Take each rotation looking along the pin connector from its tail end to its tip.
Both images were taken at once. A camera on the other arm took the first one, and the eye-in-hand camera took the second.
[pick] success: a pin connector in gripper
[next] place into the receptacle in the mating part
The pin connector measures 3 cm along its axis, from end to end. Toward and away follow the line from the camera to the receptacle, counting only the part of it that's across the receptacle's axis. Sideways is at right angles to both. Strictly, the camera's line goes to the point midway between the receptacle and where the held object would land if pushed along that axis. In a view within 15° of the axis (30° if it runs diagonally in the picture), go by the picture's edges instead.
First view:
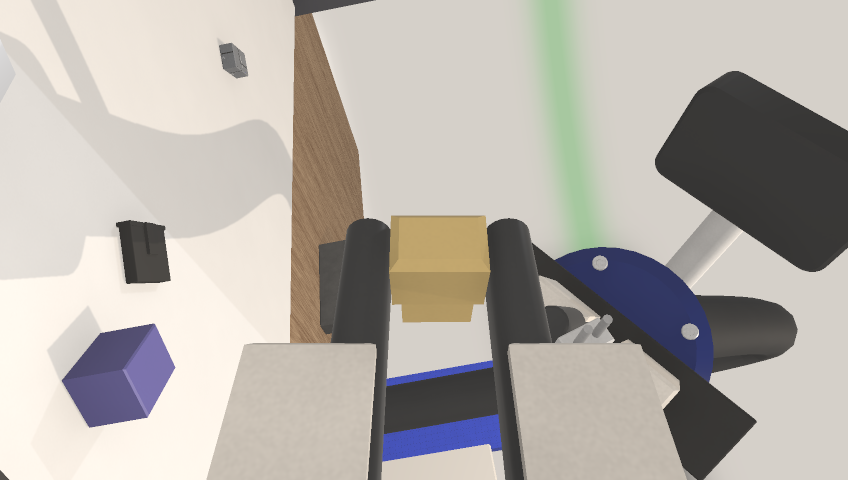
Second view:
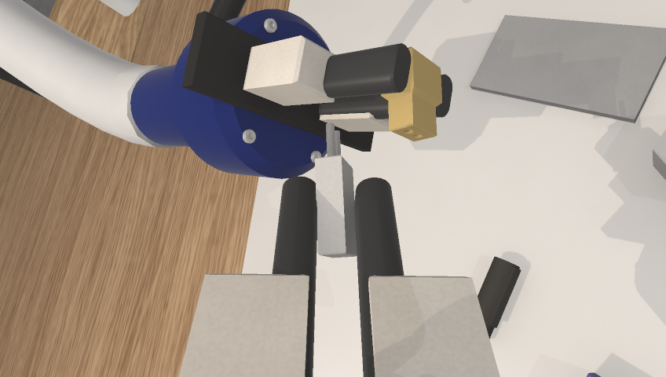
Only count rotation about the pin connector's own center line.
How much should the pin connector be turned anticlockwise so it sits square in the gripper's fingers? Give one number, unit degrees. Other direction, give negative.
-17
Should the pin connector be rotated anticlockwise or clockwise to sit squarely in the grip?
clockwise
